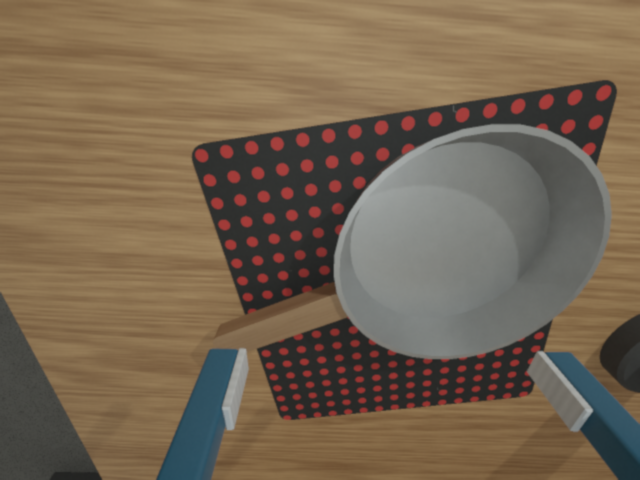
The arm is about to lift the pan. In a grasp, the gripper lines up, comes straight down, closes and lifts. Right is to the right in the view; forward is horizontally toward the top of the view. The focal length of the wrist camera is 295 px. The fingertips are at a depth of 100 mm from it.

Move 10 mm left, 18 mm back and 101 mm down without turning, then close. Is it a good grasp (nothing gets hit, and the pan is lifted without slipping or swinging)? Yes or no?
No

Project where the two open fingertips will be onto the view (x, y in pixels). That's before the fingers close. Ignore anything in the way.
[267, 254] and [411, 256]

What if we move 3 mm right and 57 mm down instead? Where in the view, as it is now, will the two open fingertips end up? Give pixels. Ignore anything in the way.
[277, 267] and [466, 270]

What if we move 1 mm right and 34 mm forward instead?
[236, 273] and [572, 278]
